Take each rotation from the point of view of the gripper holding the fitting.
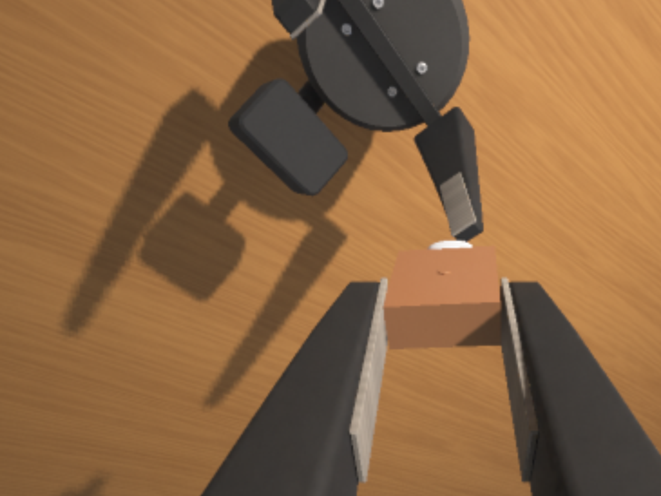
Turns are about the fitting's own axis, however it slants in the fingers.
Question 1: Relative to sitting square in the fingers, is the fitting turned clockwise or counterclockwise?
Counterclockwise
